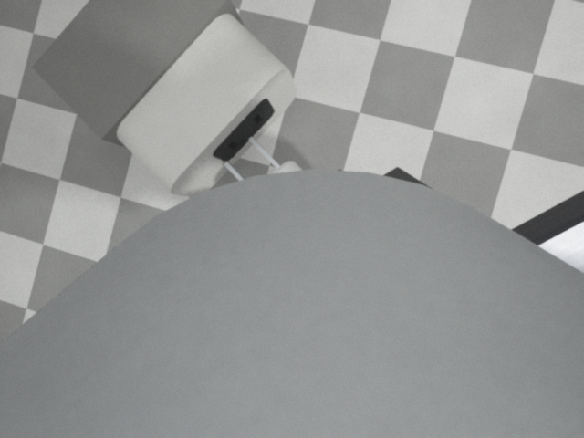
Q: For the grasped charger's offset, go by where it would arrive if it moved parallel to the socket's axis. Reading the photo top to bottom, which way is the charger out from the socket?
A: Toward the bottom
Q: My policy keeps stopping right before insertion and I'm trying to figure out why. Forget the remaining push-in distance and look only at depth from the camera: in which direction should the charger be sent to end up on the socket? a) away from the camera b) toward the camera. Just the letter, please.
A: b
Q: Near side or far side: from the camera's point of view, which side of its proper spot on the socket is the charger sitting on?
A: Far side
